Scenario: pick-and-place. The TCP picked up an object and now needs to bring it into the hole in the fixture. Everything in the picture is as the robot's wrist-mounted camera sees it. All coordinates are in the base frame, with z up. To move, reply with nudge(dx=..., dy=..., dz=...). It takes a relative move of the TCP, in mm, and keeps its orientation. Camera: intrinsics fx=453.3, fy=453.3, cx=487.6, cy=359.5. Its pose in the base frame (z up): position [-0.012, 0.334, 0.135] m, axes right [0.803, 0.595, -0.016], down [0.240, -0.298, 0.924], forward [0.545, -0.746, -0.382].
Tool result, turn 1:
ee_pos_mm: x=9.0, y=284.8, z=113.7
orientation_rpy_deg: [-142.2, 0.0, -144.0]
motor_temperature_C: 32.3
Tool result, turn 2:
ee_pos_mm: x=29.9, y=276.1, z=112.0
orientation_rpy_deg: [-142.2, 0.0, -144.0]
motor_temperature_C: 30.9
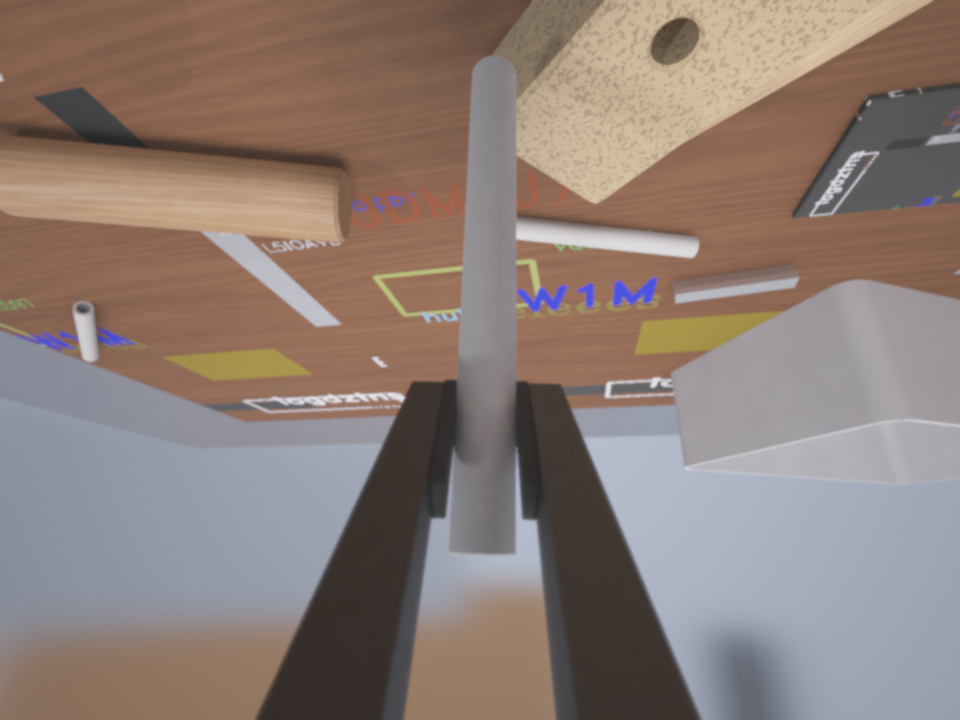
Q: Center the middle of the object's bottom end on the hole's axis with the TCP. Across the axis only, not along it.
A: nudge(dx=31.4, dy=24.6, dz=0.0)
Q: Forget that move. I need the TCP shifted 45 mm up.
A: nudge(dx=0.0, dy=0.0, dz=45.0)
